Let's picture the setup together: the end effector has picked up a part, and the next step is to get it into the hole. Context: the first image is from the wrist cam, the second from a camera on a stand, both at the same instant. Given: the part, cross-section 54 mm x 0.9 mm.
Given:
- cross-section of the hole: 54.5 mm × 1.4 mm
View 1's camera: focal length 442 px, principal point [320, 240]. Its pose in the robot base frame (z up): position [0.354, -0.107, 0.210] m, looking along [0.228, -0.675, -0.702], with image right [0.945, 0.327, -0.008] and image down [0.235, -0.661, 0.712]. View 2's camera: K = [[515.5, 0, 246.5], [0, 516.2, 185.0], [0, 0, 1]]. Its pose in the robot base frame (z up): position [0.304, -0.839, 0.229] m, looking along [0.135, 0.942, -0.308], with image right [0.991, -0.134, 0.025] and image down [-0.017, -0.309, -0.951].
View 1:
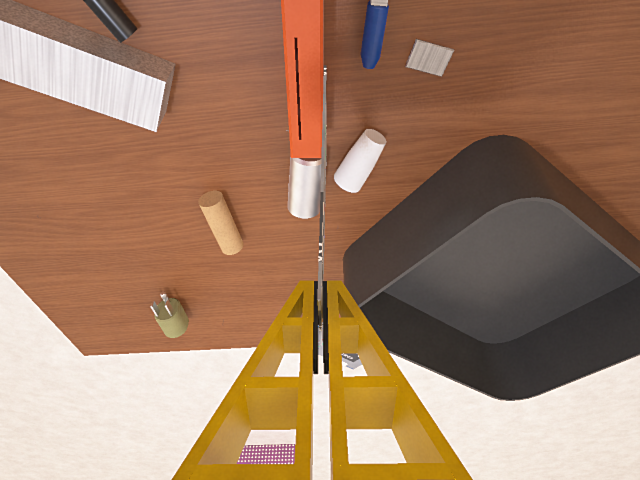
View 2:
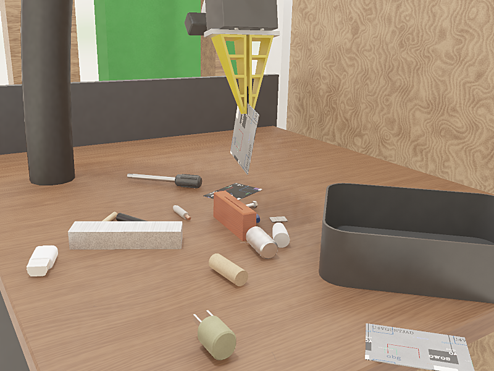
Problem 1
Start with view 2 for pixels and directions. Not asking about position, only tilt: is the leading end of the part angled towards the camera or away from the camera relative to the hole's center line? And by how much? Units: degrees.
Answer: 17° away
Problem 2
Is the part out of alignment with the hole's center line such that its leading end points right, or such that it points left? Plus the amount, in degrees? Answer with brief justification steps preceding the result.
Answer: Leading end at [238, 163]
50 mm back along its center line: [244, 130]
If it were straight, that would be at [239, 125]
The difference has a component of 4.9 px right
At about 0.79 px/mm, that's 4.9 / 0.79 = 6.2 mm
Its rear end leans asin(6.2 / 50) = 7° that way, so its leading end points left
Answer: 7° left
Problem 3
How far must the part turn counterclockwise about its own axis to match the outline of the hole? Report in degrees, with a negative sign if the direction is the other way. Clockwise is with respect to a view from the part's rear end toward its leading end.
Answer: 0
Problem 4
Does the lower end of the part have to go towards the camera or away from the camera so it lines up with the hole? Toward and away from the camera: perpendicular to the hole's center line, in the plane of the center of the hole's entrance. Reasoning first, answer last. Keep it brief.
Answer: View 2: leading end at [238, 163], hole at [233, 202]
View 1: leading end at [325, 117], hole at [298, 93]
Let g be the gap along the axis, d the offset away from view 2's camera, and s the offset to the right in view 2
s ≈ 6.0 mm
In view 2 it looks 51.5 mm out along the axis: 0.94 g + 0.34 d = 51.5
In view 1 it looks 8.2 mm out along the axis: 0.46 g - 0.84 d + 0.29 s = 8.2
Solving: g = 48.1 mm, d = 18.6 mm
Answer: towards
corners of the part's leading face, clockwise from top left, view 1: [324, 67], [326, 67], [326, 156], [324, 156]
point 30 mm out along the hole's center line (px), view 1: [295, 124]
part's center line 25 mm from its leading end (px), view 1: [324, 168]
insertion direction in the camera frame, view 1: [0.01, -0.71, 0.70]
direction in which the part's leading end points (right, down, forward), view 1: [0.02, -0.90, 0.44]
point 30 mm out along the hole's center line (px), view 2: [233, 180]
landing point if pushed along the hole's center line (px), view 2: [238, 198]
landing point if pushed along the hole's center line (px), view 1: [325, 66]
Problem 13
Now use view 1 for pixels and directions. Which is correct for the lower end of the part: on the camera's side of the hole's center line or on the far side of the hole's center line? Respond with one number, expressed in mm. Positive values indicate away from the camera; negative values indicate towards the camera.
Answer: -14.8
